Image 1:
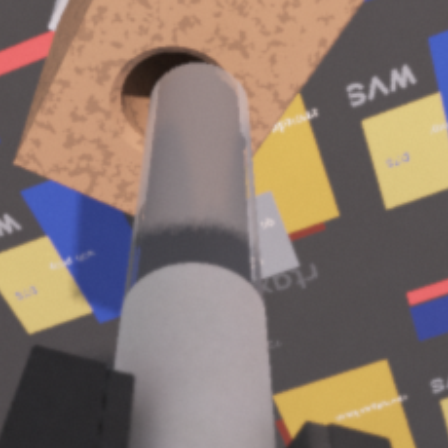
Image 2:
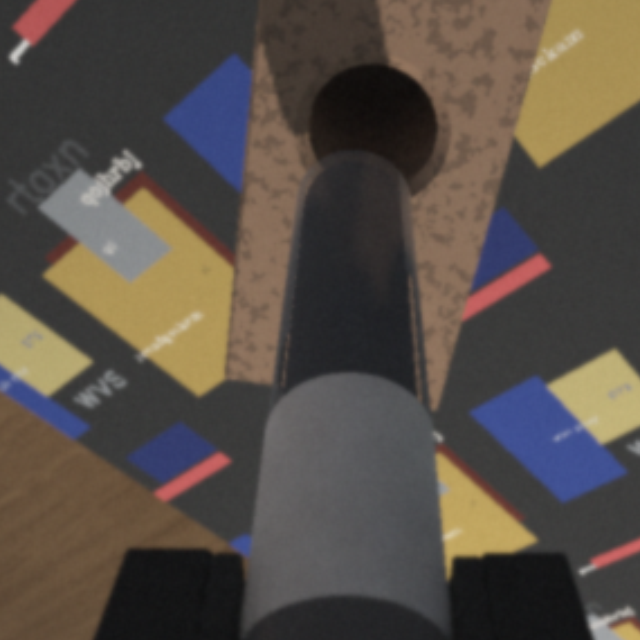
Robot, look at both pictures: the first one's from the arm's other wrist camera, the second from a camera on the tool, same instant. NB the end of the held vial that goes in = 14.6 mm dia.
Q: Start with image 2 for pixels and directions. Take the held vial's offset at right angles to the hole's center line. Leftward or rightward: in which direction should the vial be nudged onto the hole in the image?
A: Rightward
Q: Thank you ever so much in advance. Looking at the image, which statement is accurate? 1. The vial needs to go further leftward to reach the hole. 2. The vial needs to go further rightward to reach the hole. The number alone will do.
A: 2
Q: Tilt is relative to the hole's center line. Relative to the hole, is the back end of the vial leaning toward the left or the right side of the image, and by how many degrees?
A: Toward the right side, 2 degrees
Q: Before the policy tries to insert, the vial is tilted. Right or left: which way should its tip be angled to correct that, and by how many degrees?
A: Right, 2 degrees
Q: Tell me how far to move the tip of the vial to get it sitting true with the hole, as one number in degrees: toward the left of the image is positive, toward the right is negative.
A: -2°
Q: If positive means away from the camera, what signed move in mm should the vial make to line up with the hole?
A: -6 mm
